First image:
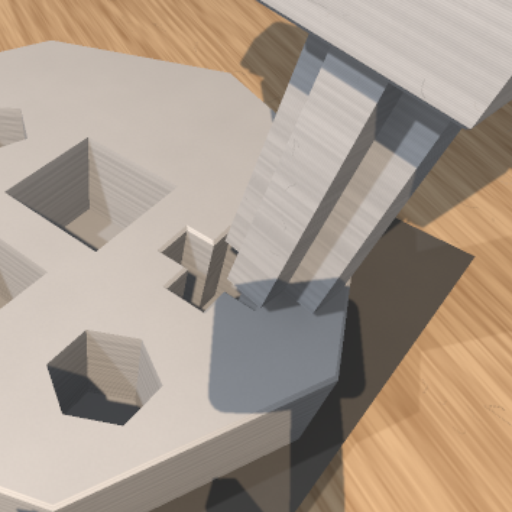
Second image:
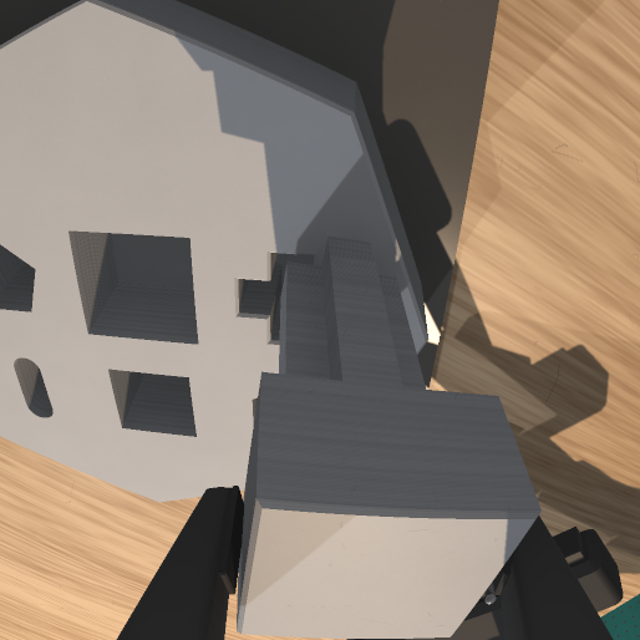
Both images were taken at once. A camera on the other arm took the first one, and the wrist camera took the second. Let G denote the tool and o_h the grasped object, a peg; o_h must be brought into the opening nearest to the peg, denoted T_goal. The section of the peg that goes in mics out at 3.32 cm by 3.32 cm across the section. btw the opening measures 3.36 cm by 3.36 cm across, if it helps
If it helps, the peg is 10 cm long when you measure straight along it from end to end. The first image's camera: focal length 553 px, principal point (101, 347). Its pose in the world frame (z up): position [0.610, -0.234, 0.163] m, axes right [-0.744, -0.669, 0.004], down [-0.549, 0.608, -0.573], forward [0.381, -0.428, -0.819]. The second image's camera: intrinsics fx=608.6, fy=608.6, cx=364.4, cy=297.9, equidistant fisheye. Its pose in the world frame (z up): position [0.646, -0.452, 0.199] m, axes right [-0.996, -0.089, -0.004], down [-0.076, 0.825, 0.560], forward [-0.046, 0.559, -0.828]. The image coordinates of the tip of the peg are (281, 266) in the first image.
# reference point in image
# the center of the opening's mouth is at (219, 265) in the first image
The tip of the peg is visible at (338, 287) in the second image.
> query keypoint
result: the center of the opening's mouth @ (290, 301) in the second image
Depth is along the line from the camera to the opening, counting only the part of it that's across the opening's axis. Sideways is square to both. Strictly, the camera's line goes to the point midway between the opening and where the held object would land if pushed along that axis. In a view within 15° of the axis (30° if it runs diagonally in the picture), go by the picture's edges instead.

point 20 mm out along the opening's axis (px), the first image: (232, 214)
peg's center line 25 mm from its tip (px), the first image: (317, 201)
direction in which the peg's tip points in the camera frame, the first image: [-0.09, 0.53, 0.85]
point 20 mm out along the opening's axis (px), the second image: (283, 340)
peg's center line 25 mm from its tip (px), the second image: (344, 337)
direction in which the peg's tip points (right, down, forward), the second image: [-0.10, -0.55, 0.83]
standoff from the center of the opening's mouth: 3.3 mm
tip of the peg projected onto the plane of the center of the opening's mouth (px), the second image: (338, 281)
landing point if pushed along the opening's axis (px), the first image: (278, 273)
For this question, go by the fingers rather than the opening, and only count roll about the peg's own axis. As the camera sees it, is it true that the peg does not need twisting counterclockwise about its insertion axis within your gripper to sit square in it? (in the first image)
No
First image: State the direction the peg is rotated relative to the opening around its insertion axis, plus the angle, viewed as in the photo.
clockwise, 8°
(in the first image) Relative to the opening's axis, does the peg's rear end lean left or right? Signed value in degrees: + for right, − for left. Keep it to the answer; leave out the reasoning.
6
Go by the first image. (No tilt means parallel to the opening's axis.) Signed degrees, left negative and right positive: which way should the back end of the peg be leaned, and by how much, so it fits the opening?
-6°
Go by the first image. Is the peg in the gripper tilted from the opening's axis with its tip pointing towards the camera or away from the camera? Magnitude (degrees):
1 degree away
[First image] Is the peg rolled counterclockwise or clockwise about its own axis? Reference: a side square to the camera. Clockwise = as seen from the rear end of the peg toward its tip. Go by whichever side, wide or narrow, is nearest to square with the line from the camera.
clockwise
